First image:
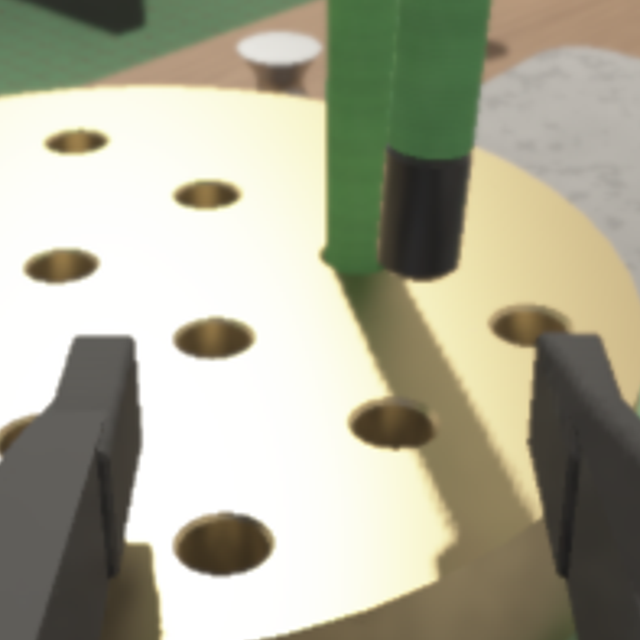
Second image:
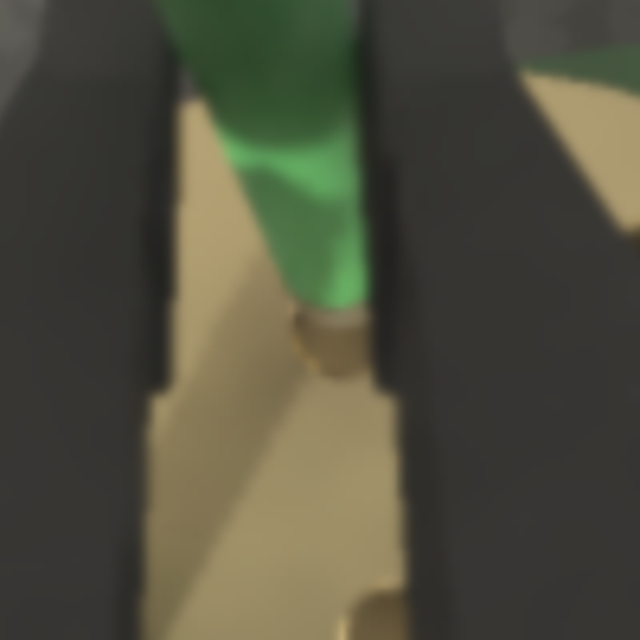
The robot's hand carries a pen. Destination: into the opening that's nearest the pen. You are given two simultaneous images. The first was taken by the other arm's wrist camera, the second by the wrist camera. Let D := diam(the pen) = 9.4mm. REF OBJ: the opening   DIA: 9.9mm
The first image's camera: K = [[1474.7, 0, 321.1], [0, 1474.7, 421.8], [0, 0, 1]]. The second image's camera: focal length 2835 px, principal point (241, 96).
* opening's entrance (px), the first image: (393, 423)
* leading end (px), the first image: (417, 267)
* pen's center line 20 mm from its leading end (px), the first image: (435, 95)
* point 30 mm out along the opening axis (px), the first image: (402, 196)
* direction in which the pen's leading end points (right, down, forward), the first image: [-0.06, 0.85, 0.53]
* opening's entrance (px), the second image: (347, 320)
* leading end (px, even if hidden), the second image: (339, 275)
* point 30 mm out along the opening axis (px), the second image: (361, 275)
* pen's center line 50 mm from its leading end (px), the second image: (309, 175)
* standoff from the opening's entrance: 21.2 mm
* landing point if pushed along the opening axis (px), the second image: (331, 307)
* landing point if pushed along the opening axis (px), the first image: (409, 422)

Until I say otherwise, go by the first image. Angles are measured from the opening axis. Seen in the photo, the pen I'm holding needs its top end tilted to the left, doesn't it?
Yes

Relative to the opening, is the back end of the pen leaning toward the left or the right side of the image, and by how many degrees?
Toward the right side, 3 degrees

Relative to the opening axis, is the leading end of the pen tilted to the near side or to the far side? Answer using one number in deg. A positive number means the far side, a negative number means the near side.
-3

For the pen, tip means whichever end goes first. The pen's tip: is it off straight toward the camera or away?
Toward, by 3°.
